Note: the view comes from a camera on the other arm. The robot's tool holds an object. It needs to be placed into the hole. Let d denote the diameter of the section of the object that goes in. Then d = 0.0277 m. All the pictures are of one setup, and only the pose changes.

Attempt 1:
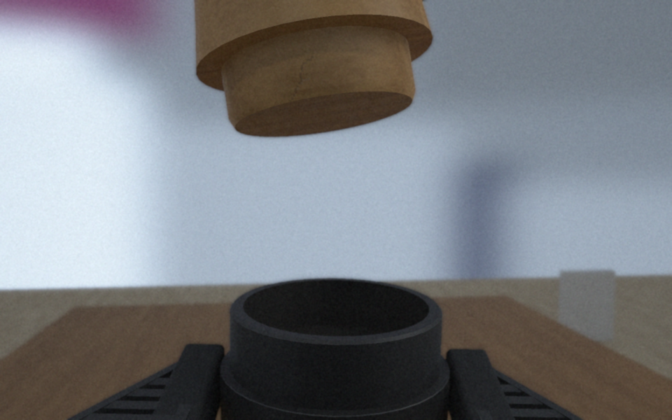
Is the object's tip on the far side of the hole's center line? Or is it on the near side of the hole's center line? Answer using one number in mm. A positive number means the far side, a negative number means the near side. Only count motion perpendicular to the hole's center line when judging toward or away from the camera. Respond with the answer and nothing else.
-1
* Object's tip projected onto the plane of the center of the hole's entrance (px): x=321, y=304

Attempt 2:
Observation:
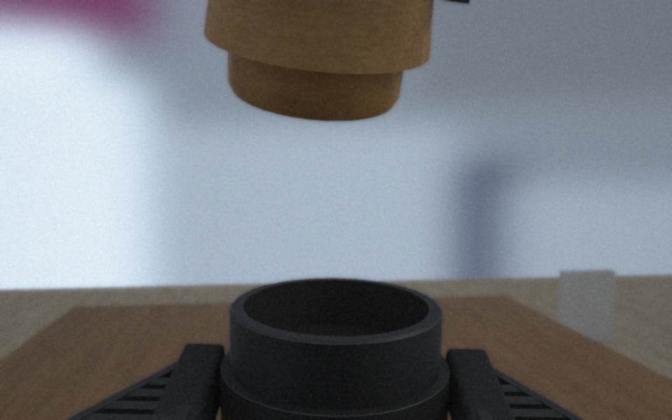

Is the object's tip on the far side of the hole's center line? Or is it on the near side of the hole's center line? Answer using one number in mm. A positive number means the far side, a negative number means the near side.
9
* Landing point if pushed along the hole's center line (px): x=311, y=287

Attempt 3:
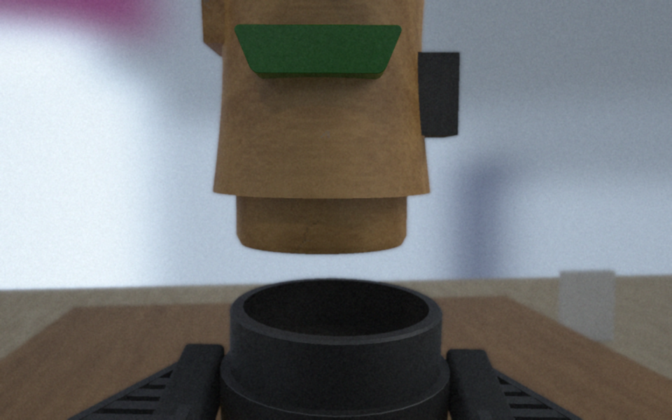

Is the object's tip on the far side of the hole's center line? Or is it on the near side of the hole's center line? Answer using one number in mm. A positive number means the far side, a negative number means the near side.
6
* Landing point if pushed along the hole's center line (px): x=321, y=292

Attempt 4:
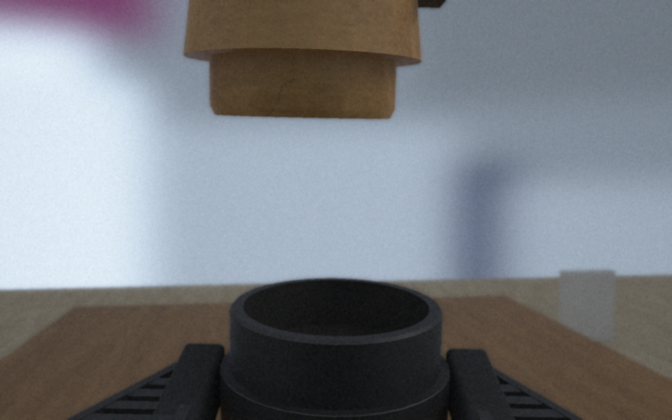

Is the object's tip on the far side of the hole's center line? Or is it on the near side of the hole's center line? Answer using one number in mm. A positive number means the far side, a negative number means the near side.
2
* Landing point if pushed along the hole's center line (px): x=301, y=299

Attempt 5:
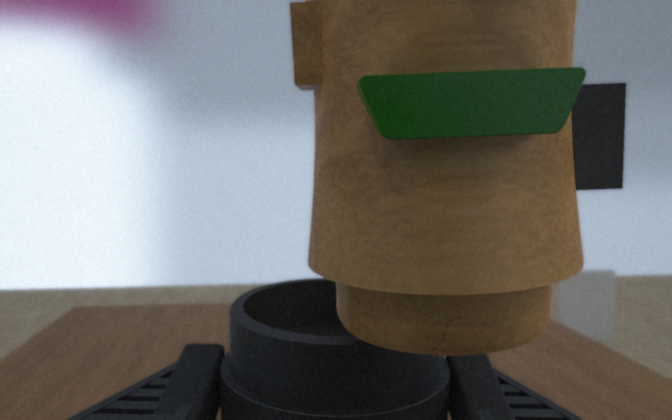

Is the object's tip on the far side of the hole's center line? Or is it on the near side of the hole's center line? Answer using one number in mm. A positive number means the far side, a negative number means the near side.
-11
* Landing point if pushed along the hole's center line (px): x=440, y=333

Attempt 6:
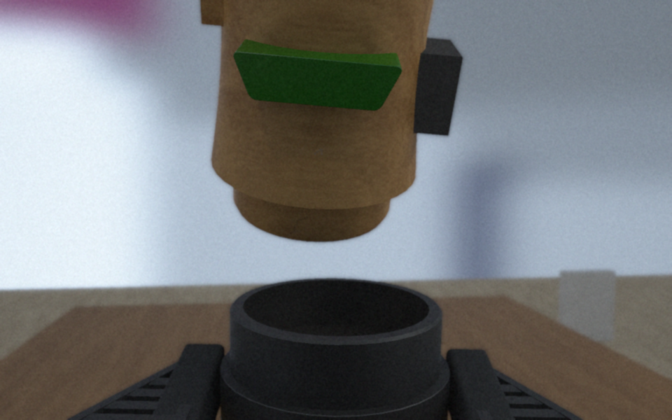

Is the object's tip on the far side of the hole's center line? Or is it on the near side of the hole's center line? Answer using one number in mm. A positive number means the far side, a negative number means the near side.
16
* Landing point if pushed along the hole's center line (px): x=310, y=277

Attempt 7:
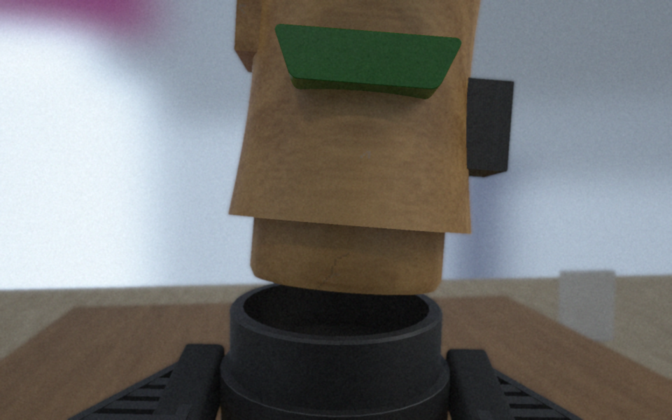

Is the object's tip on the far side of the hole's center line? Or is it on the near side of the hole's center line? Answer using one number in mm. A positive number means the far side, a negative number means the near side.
-5
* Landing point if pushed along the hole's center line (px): x=343, y=314

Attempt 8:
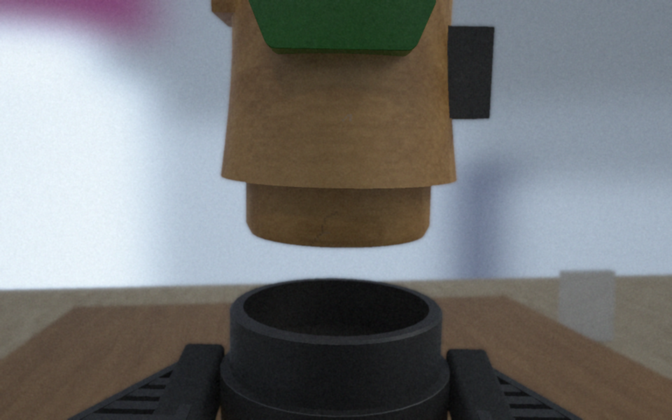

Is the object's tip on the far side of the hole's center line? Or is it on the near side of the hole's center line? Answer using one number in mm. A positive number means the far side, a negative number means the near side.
0
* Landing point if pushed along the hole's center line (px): x=336, y=303
